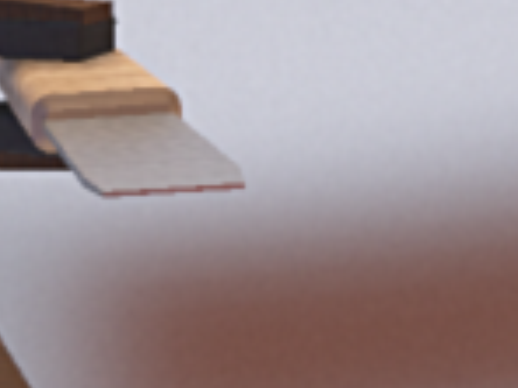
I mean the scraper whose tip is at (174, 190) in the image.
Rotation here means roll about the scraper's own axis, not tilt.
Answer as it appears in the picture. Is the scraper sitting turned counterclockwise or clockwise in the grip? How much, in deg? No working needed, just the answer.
counterclockwise, 3°
